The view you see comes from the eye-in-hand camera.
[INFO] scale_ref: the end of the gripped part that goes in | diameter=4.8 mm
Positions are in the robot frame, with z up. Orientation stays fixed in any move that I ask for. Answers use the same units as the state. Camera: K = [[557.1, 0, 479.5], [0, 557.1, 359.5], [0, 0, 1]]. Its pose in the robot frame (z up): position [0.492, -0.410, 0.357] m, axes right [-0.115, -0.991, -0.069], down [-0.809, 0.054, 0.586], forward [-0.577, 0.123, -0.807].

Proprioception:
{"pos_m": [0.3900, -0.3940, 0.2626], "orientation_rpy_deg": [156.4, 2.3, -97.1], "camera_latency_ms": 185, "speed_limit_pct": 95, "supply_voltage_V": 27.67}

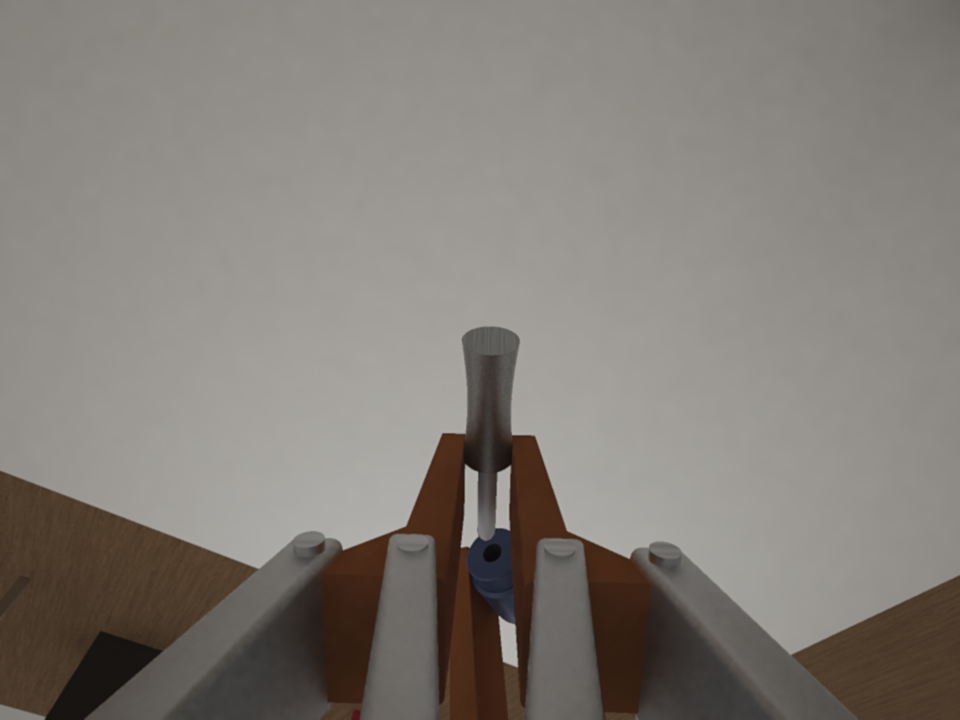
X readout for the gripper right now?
0.3900 m

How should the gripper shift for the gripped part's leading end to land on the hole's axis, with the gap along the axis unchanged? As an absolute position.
[0.3894, -0.3918, 0.2611]
